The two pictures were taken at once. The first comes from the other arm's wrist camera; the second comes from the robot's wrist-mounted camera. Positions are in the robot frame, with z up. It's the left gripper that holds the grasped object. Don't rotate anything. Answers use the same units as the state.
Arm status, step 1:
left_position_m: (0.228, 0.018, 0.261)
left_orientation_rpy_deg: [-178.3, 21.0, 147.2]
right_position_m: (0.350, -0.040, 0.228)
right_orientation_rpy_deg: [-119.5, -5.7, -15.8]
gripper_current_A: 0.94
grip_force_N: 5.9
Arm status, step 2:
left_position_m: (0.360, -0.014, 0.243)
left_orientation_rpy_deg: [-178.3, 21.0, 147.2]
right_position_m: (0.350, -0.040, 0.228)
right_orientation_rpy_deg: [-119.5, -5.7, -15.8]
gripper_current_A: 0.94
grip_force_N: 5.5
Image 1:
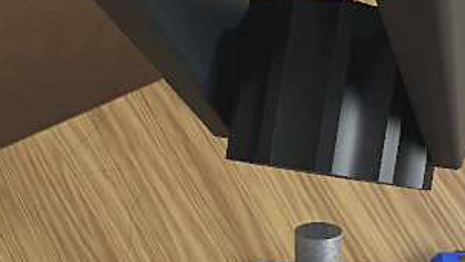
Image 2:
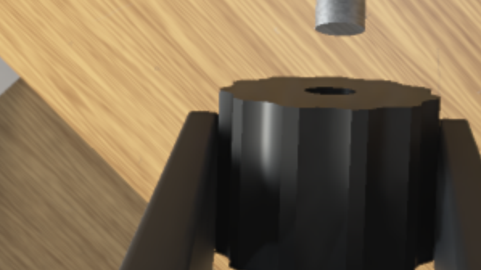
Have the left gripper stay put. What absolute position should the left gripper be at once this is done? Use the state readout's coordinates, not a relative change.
(0.360, -0.014, 0.243)
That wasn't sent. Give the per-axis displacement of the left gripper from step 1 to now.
(0.132, -0.032, -0.018)
